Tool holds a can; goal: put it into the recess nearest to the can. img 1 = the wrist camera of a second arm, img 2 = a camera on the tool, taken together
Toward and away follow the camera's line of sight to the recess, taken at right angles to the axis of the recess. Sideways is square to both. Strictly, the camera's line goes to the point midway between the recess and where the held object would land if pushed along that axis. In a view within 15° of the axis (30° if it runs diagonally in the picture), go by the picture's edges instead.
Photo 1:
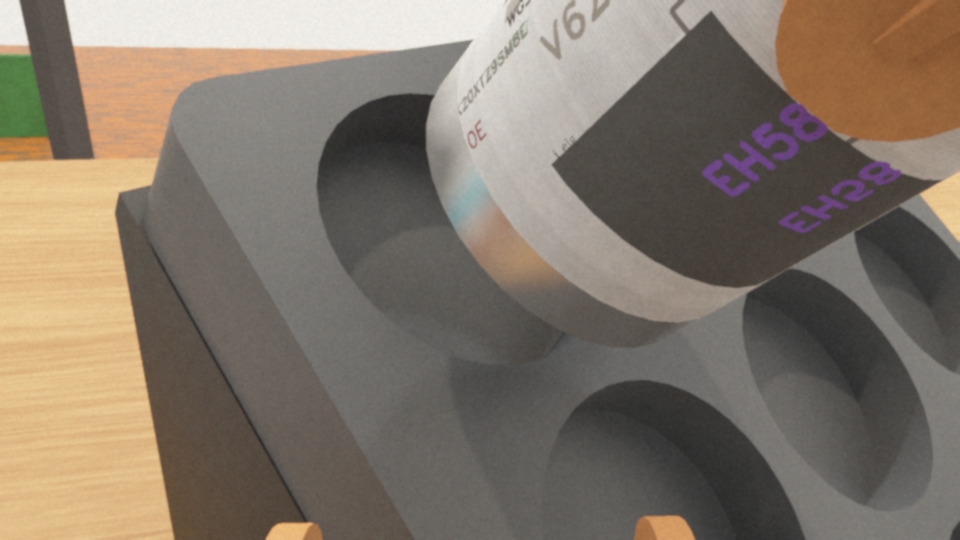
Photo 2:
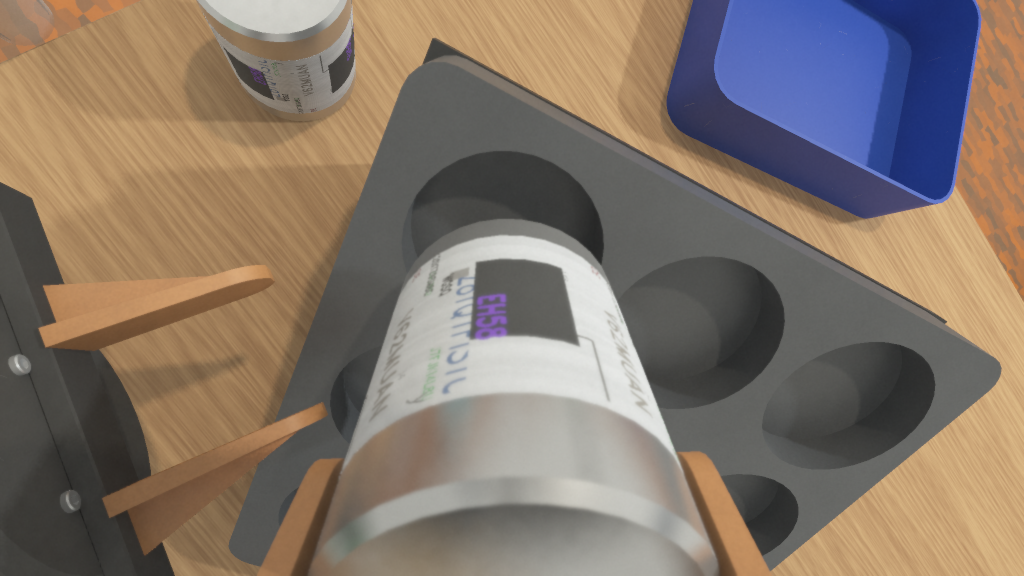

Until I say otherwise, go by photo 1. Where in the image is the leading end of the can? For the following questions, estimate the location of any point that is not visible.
(569, 197)
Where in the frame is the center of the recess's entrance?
(470, 217)
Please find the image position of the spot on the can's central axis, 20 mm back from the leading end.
(647, 128)
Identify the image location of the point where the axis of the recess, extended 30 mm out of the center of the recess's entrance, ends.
(559, 116)
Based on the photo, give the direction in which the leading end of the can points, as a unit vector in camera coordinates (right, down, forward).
[-0.52, 0.46, 0.72]
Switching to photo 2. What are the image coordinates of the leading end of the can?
(506, 314)
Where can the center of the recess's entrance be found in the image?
(503, 252)
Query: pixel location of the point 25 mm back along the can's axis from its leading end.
(507, 373)
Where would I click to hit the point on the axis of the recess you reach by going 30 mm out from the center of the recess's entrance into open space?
(503, 302)
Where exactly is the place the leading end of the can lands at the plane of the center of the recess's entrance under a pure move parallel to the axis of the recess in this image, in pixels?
(506, 284)
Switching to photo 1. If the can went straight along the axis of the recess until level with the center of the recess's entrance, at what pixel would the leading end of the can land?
(517, 248)
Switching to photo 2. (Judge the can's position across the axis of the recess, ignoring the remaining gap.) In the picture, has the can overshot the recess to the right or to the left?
It has overshot to the right.
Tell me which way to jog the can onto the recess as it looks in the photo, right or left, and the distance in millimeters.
Left, 0.8 millimeters
